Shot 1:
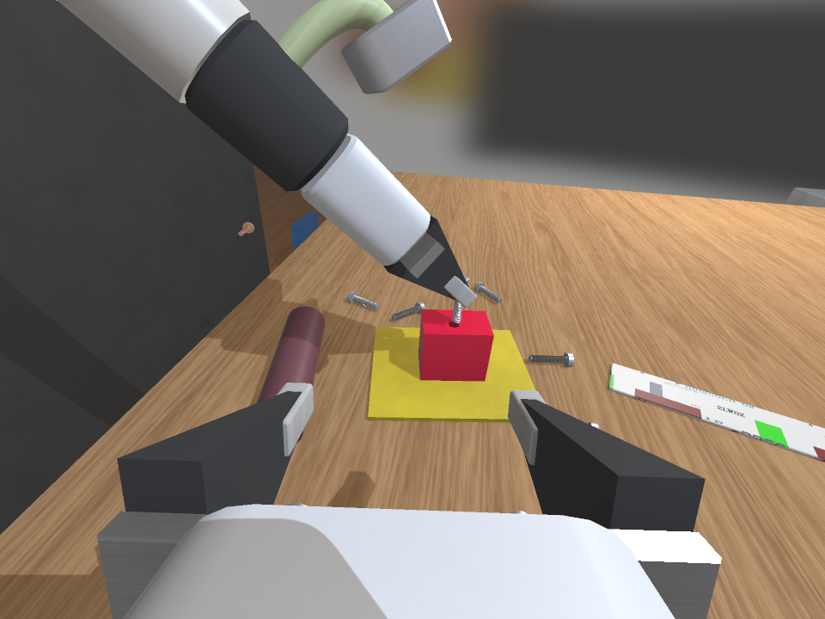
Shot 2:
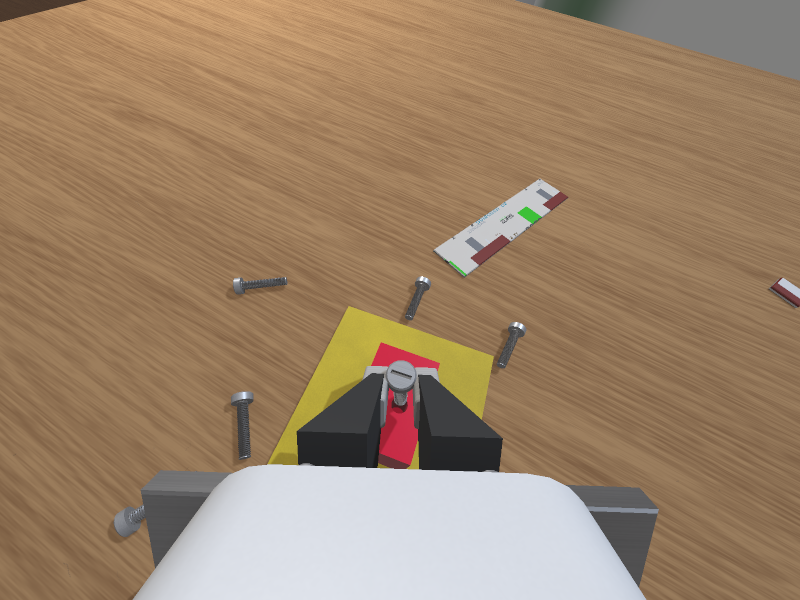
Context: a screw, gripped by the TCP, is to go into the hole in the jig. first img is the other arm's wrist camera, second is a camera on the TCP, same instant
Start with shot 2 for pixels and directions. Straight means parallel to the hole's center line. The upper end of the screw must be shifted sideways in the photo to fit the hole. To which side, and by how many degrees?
Right, 4°
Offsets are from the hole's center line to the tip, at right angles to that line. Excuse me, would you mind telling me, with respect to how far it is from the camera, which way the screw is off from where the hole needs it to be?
Too far from the camera
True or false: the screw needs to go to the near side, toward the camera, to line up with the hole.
True
